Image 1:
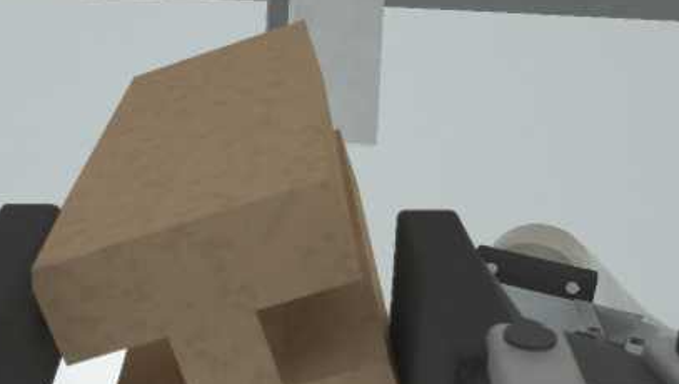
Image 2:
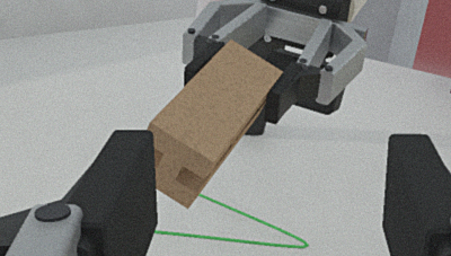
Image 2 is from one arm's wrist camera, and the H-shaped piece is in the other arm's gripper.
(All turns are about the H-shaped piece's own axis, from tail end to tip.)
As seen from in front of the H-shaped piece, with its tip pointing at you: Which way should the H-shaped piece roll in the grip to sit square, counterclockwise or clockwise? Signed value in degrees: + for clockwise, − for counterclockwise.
-19.7
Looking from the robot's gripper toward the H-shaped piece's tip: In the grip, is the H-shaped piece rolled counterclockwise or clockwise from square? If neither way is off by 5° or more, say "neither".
Counterclockwise
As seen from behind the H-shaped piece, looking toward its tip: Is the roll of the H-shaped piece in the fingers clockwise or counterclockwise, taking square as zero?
Counterclockwise
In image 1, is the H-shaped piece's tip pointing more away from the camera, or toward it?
Away
